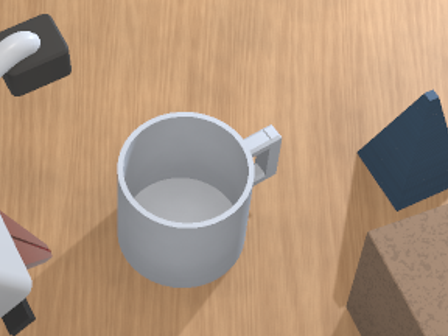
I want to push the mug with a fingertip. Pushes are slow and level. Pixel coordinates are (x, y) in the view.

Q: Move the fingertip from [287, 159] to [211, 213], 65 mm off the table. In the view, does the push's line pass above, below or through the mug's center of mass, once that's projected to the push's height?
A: Below it

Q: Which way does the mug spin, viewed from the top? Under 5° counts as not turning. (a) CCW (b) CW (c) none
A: b
